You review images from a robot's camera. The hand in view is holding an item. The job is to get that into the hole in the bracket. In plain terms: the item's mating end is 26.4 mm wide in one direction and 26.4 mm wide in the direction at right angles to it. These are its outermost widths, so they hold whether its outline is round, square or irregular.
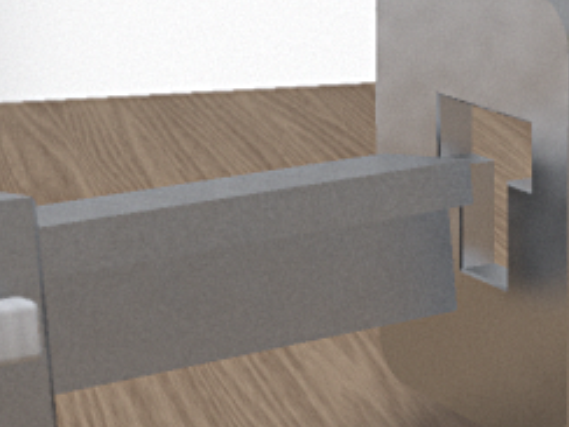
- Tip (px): [432, 231]
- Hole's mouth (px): [482, 194]
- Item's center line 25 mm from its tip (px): [306, 254]
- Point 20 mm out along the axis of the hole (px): [381, 209]
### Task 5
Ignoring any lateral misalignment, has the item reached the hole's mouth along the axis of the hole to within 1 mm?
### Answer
No
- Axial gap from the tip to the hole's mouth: 8 mm
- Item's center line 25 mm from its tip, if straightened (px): [302, 252]
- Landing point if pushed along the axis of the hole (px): [473, 225]
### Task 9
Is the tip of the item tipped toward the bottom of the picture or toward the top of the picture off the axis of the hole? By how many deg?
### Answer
1.1 degrees up
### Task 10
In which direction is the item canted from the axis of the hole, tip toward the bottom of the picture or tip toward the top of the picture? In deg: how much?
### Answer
1.1 degrees up
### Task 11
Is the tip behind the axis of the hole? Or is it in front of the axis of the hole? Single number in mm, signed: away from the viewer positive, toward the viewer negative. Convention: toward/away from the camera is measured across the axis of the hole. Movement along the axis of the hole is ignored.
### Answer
+5
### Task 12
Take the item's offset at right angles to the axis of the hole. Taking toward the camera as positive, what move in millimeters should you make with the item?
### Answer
5 mm
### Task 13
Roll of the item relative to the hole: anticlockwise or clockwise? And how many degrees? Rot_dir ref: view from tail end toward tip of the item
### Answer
7.9 degrees anticlockwise
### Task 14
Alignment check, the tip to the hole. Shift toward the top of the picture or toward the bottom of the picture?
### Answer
Up
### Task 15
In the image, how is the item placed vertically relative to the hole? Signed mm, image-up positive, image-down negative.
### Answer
-5 mm
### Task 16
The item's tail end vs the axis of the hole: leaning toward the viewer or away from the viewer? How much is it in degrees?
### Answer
3.2 degrees toward
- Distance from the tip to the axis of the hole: 7 mm
